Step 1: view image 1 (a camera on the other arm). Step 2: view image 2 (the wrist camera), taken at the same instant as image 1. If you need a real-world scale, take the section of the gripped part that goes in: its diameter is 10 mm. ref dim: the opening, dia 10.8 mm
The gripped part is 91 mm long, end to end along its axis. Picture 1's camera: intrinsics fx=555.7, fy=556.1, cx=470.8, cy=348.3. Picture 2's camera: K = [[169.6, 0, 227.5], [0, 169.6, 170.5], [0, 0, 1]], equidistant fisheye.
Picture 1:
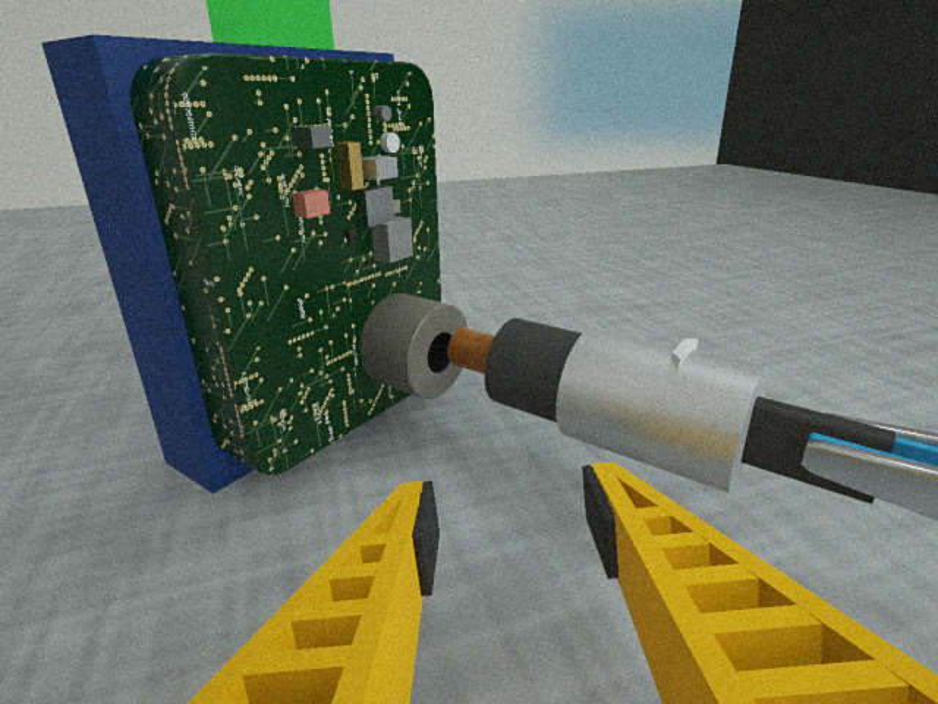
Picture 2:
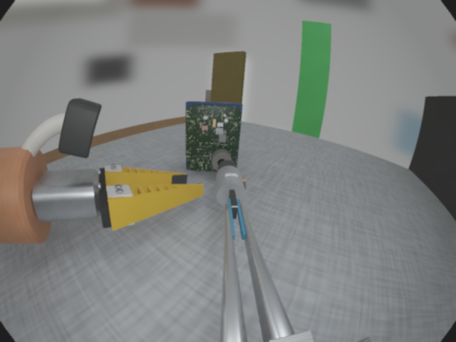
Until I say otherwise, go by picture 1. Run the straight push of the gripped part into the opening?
Not yet. Shift the gripped part 2.9 mm down in the image and 4.3 mm towards the camera. Then push it straight in.
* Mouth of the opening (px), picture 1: (441, 352)
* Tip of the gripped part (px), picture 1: (459, 346)
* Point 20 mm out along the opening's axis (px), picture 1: (507, 372)
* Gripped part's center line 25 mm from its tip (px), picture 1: (544, 370)
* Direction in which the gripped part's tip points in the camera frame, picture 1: [-0.81, -0.23, 0.54]
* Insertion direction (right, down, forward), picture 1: [-0.81, -0.23, 0.54]
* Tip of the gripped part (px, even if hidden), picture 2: (226, 163)
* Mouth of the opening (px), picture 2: (221, 162)
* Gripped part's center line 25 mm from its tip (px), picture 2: (227, 172)
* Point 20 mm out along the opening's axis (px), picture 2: (222, 169)
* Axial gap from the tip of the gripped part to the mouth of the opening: 1.8 mm
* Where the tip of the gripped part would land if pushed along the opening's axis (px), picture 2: (226, 162)
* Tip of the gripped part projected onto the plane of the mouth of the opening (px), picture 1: (453, 344)
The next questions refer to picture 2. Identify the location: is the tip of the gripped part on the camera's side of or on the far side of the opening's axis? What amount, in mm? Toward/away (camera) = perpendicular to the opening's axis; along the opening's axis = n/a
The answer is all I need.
0.7 mm to the far side
